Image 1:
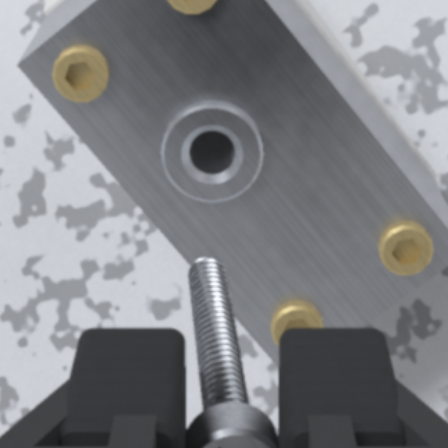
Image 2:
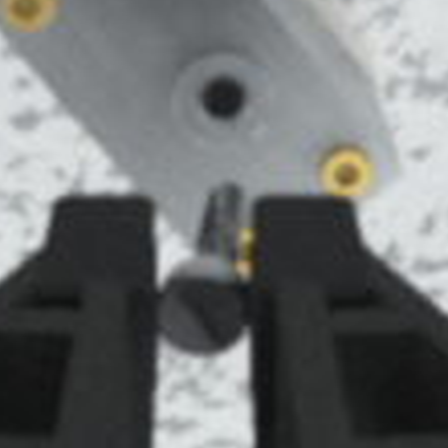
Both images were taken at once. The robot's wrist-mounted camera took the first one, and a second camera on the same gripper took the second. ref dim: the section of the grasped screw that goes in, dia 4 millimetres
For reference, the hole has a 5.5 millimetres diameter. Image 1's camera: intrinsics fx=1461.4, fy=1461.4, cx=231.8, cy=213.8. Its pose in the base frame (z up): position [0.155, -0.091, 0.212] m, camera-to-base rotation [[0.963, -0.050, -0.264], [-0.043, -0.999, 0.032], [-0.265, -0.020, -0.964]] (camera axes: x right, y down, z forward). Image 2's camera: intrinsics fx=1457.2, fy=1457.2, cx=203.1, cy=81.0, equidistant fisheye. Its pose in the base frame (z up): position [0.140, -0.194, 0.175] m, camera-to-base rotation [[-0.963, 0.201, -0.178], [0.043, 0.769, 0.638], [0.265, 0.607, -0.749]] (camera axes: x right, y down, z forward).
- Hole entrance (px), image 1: (212, 154)
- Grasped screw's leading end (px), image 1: (207, 273)
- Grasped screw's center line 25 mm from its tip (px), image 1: (227, 416)
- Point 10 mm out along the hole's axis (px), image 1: (210, 179)
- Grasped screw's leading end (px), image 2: (227, 199)
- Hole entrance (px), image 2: (223, 102)
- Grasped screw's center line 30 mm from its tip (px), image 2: (204, 304)
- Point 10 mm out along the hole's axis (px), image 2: (224, 131)
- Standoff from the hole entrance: 34.3 mm
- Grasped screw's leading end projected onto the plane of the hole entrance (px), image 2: (223, 87)
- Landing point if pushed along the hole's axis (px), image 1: (212, 170)
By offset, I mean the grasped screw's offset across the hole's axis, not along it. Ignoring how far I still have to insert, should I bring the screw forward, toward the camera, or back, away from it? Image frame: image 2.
I should bring it back.
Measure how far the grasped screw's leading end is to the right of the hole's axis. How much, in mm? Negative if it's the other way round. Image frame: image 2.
+0.1
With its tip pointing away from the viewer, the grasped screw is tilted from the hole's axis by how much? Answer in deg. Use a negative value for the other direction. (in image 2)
+7
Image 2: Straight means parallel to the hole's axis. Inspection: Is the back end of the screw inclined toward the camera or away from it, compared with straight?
The back end is inclined 7° toward the camera.
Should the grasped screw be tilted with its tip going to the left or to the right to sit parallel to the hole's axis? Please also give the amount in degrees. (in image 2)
Left, 4°
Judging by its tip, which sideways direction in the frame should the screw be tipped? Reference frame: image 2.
Left
